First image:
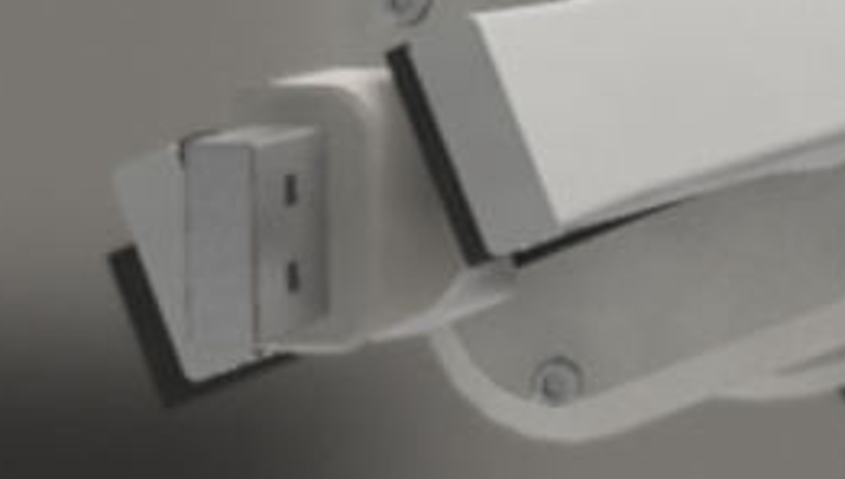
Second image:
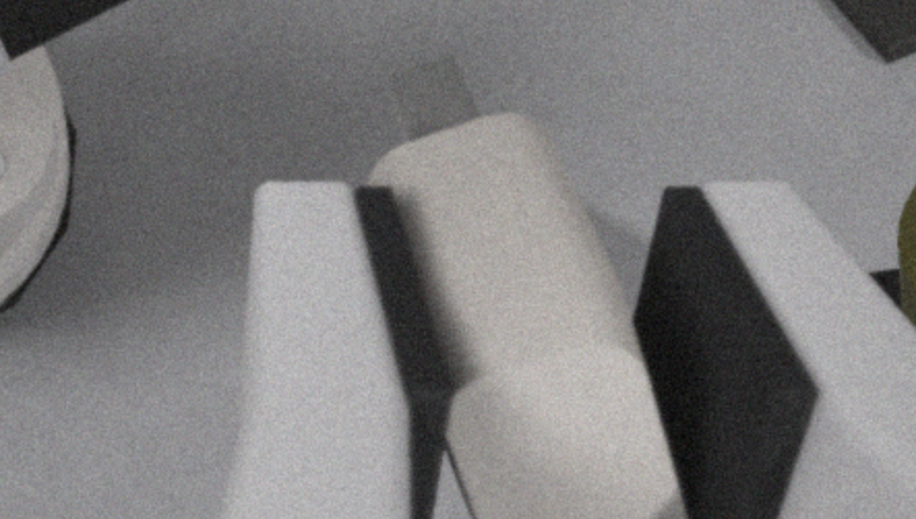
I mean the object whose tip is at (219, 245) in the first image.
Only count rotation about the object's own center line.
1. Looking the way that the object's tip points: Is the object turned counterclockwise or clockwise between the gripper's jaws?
counterclockwise

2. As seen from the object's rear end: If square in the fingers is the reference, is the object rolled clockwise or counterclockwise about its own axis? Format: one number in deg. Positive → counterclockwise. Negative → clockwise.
22

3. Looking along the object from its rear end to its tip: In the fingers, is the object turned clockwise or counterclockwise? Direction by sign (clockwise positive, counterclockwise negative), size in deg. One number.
-22

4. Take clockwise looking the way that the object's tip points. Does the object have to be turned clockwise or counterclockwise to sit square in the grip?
clockwise
